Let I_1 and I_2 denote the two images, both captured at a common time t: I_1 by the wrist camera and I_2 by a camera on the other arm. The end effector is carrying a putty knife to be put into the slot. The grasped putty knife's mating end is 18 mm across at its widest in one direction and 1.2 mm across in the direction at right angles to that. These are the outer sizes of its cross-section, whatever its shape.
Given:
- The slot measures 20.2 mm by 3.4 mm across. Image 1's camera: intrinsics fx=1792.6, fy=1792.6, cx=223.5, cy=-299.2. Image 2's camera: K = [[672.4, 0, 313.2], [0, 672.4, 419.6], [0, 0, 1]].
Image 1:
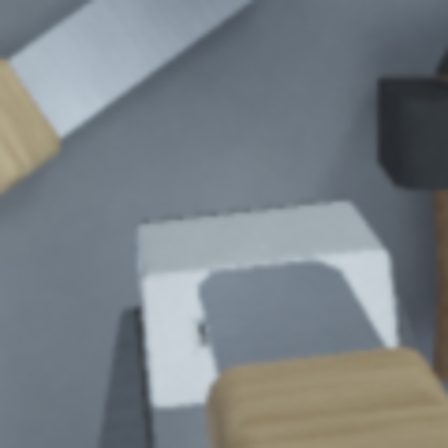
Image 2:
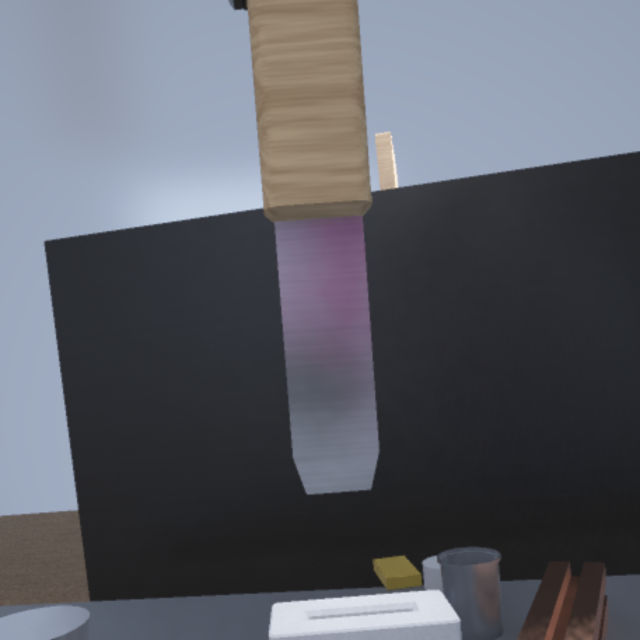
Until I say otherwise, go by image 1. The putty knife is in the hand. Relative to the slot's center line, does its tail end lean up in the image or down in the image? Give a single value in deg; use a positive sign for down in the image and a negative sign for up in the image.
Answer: 0.0
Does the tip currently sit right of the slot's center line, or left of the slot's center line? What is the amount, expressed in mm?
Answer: 3.1 mm left
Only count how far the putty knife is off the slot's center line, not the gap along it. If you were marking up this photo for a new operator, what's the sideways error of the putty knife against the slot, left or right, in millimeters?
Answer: Left, 3.1 mm
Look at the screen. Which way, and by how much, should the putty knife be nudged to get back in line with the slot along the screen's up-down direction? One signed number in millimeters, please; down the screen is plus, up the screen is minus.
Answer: +13.2 mm
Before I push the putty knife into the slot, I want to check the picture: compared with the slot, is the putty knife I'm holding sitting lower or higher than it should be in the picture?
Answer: higher
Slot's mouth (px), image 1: [271, 328]
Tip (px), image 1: [263, 267]
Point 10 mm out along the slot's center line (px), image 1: [278, 348]
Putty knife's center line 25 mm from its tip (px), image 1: [284, 317]
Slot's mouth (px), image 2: [360, 610]
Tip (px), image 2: [338, 491]
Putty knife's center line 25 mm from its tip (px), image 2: [329, 372]
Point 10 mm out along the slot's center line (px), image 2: [356, 559]
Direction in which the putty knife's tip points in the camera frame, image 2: [0.08, 1.00, 0.06]
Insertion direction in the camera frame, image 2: [0.08, 1.00, 0.06]
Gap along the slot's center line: 21.0 mm
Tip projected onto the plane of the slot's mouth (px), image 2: [346, 589]
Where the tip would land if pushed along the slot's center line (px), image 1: [249, 232]
